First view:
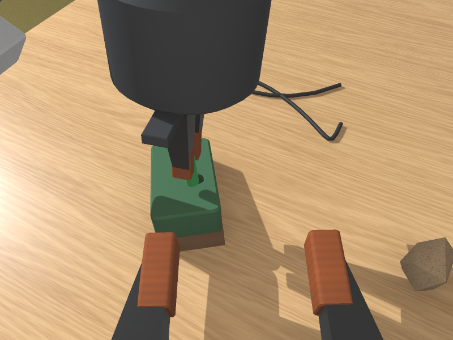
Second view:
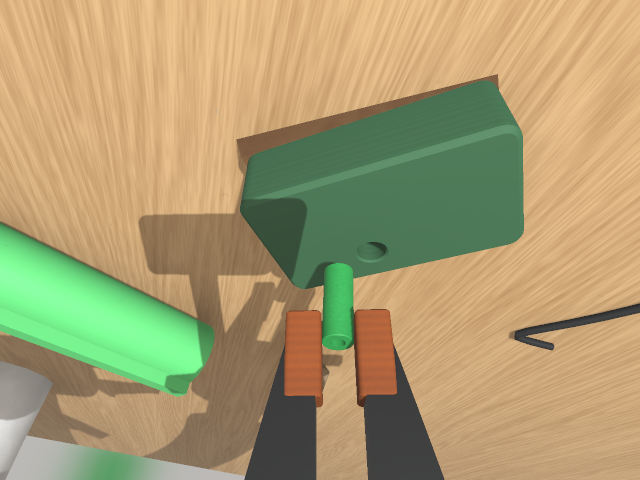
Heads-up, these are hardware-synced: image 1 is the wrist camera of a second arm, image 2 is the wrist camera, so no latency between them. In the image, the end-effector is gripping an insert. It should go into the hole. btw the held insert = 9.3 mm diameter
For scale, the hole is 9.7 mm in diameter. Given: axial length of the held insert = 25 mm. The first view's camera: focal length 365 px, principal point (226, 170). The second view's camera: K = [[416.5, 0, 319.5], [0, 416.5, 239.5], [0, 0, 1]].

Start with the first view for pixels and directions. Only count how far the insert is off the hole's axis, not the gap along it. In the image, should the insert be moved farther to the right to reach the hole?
Yes
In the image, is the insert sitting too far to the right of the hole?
No
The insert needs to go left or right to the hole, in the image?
Right
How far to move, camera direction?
11 mm away from the camera.
